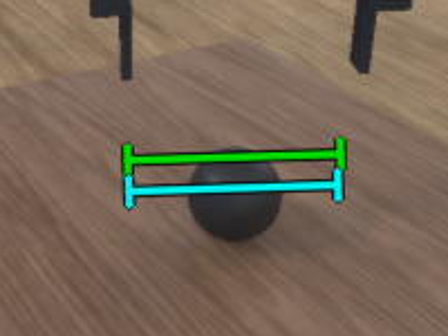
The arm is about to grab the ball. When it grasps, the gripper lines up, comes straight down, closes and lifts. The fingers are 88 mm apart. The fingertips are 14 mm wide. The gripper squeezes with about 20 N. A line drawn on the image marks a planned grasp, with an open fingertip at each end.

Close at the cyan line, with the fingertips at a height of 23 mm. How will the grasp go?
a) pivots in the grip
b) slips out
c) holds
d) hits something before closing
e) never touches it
c
